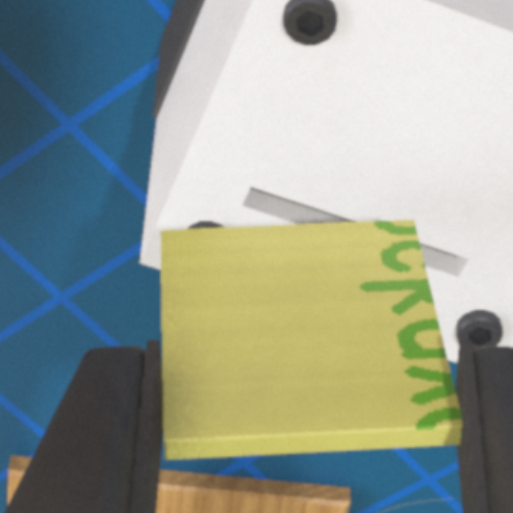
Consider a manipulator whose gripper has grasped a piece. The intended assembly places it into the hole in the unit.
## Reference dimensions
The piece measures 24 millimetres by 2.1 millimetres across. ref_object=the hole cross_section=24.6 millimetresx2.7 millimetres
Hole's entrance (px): (357, 232)
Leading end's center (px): (287, 233)
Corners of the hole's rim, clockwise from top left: (250, 186), (469, 258), (458, 277), (241, 206)
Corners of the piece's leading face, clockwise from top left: (160, 229), (413, 218), (413, 237), (161, 248)
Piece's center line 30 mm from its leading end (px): (312, 428)
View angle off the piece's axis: 32°
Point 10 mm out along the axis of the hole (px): (359, 293)
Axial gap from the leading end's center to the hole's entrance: 12 mm
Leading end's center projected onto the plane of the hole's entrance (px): (288, 160)

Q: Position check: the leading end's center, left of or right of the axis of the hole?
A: Left

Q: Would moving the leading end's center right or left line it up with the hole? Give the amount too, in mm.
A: Right, 7 mm

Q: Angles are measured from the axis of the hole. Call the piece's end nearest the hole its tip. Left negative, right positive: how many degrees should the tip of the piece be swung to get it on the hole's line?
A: 4°

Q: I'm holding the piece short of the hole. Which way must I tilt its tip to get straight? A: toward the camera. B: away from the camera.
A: A

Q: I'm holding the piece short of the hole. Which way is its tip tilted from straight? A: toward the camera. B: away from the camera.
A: B

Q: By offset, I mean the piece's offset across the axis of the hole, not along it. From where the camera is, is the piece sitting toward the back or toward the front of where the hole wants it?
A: front

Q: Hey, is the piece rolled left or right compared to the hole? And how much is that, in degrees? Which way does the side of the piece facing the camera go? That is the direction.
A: Left, 22°

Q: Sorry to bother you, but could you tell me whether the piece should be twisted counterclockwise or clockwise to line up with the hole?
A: Clockwise
